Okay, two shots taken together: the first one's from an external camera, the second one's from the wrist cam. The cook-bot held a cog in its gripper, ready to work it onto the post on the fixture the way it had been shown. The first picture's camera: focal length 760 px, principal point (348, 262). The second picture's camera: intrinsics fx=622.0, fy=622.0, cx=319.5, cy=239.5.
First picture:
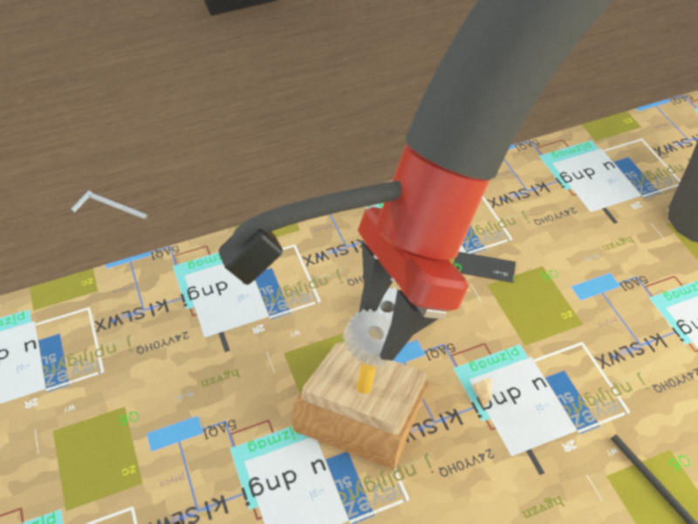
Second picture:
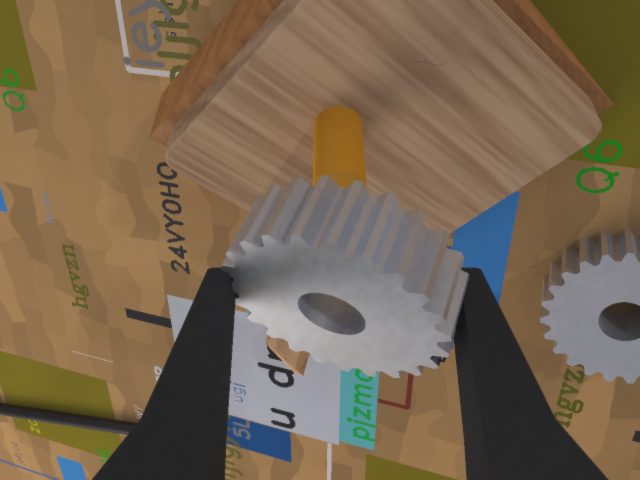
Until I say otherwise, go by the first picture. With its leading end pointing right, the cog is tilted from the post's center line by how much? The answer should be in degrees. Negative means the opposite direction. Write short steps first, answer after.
Leading end at (369, 343)
10 mm back along its center line: (374, 335)
If it were straight, that would be at (371, 332)
The difference has a component of 2.9 px right
At about 1.26 px/mm, that's 2.9 / 1.26 = 2.3 mm
Its back end leans asin(2.3 / 10) = 13° that way, so its leading end points left
=> -13
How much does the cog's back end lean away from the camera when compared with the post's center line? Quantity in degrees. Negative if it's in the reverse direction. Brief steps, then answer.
Leading end at (369, 343)
10 mm back along its center line: (374, 335)
If it were straight, that would be at (371, 332)
The difference has a component of 1.8 px toward the camera
At about 0.68 px/mm, that's 1.8 / 0.68 = 2.6 mm
Its back end leans asin(2.6 / 10) = 15° that way, so its leading end points away from the camera
=> -15
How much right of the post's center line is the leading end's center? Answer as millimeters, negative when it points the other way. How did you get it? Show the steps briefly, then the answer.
Leading end at (369, 343), post at (368, 366)
Gap along the axis ≈ 21.2 mm
Pushed straight on, it lands at (365, 364)
Its miss has a component of 3.4 px left
Scale that way ≈ 1.23 px/mm
Offset = 3.4 / 1.23 = 2.8 mm
=> -2.8
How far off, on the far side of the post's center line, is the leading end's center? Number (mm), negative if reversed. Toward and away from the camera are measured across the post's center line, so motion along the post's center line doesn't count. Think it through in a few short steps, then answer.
The first picture: leading end at (369, 343), post at (368, 366)
The second picture: leading end at (354, 257), post at (339, 190)
Let g be the gap along the axis, d the offset away from the first picture's camera, and s the offset to the right in the first picture
s ≈ -2.8 mm
In the first picture it looks 18.3 mm out along the axis: 0.82 g + 0.57 d = 18.3
In the second picture it looks 2.7 mm across the axis (right is positive): 0.86 d - 0.51 s = 2.7
Solving: g = 21.3 mm, d = 1.5 mm
=> 1.5
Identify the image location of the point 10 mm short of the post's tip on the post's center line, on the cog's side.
(370, 356)
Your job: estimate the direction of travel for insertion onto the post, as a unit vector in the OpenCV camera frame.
[-0.16, 0.87, 0.46]
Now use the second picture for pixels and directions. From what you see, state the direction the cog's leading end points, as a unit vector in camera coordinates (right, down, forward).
[0.35, -0.76, 0.56]
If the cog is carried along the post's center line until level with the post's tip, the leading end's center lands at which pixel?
(351, 184)
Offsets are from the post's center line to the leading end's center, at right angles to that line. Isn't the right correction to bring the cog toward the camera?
No
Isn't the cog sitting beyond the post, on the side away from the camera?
No
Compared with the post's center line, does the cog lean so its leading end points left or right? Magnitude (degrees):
right, 21°
